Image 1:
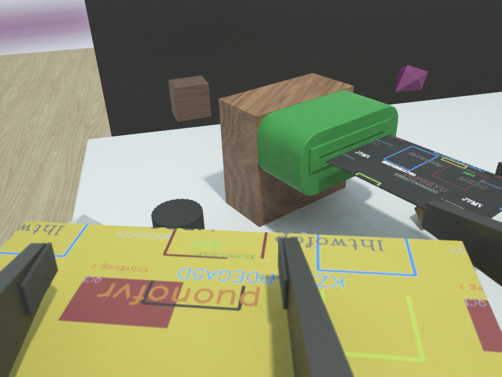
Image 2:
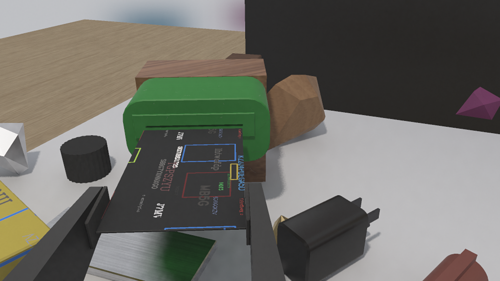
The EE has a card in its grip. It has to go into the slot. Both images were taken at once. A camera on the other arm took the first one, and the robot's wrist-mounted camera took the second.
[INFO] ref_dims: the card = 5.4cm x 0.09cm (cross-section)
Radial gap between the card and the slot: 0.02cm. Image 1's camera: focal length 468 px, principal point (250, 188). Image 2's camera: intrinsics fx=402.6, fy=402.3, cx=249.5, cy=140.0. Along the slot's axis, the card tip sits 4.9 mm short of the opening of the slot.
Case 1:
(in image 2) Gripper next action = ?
It's lined up and straight, so guide it straight in.
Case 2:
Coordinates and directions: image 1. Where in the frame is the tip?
(359, 147)
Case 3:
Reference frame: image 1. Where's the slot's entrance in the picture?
(353, 144)
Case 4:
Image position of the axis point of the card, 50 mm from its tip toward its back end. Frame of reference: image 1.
(434, 179)
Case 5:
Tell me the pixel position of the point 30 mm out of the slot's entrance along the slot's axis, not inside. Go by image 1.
(394, 162)
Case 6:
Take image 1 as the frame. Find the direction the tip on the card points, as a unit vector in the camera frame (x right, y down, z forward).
[-0.60, -0.39, 0.70]
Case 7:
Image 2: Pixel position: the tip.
(193, 129)
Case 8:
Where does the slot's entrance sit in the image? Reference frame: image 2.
(194, 126)
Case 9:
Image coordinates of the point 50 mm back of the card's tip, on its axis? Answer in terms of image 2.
(182, 177)
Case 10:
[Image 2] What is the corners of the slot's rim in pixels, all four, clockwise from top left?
(147, 125), (241, 124), (241, 126), (147, 128)
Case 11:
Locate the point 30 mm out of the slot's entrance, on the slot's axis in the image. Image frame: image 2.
(188, 151)
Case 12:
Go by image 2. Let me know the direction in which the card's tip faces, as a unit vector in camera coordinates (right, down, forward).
[-0.03, -0.45, 0.89]
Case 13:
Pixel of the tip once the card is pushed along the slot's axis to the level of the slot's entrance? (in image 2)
(194, 126)
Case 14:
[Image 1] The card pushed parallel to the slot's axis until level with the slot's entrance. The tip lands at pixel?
(352, 144)
